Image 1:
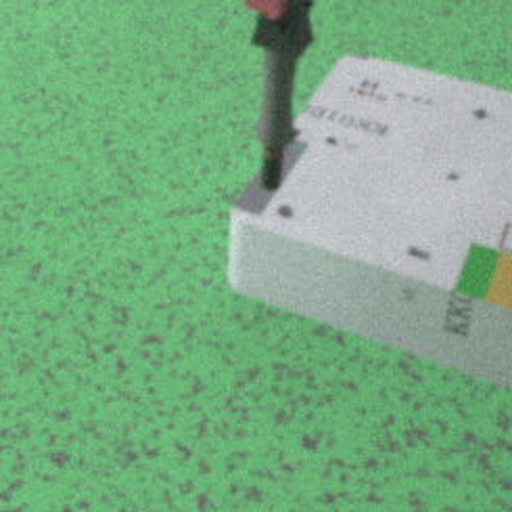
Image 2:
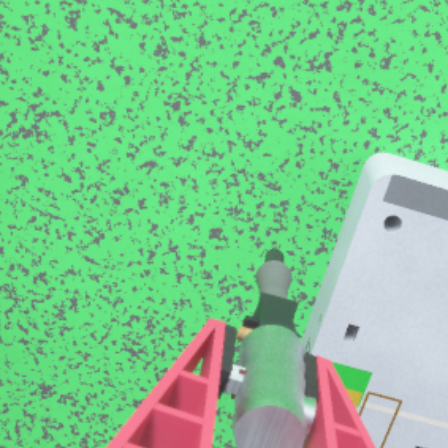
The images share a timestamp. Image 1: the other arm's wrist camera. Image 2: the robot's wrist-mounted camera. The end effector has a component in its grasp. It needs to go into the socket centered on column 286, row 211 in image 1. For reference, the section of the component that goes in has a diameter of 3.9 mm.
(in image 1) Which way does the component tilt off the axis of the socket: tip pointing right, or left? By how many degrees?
left, 1 deg

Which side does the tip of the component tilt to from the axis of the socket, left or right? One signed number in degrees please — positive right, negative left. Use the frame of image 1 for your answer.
-1

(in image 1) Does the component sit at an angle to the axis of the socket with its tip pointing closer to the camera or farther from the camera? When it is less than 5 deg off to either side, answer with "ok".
ok

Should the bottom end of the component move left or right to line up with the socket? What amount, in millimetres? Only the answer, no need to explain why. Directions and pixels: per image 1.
right, 3 mm

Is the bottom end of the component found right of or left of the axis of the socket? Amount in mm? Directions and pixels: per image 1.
left, 3 mm

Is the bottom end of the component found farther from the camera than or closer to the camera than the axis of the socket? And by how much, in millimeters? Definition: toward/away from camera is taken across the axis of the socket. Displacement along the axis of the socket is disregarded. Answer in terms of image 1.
closer, 27 mm

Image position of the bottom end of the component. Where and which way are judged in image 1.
[271, 184]

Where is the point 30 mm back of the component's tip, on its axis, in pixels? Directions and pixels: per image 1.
[282, 40]

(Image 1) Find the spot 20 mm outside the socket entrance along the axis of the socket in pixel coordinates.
[292, 133]

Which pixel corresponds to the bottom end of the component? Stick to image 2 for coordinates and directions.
[274, 257]

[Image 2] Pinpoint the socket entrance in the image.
[392, 224]

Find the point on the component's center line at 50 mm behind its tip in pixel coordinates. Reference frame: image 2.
[271, 377]

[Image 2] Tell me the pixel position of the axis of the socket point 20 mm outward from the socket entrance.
[403, 255]

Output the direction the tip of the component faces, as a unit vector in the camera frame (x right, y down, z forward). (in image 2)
[0.01, -0.45, 0.89]

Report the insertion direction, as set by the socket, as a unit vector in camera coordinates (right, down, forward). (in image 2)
[-0.01, -0.44, 0.90]

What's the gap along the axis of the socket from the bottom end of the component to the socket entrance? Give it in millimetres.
27 mm

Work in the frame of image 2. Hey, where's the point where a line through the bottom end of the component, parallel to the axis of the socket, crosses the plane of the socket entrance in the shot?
[274, 215]

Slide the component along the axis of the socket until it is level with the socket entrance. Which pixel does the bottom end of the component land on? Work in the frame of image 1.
[263, 299]
